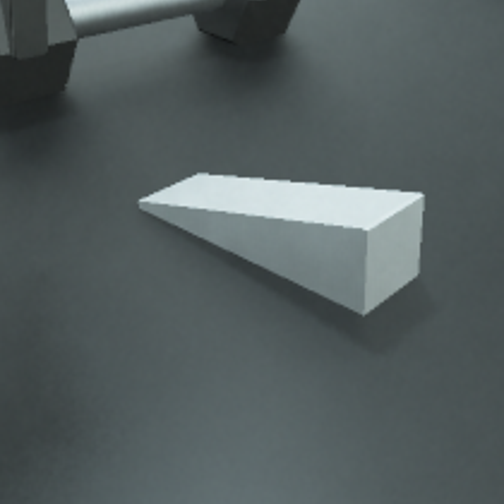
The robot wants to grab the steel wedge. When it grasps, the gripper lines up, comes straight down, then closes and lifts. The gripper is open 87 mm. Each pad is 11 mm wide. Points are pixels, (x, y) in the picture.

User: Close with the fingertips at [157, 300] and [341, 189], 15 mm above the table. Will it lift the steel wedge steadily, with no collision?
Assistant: Yes
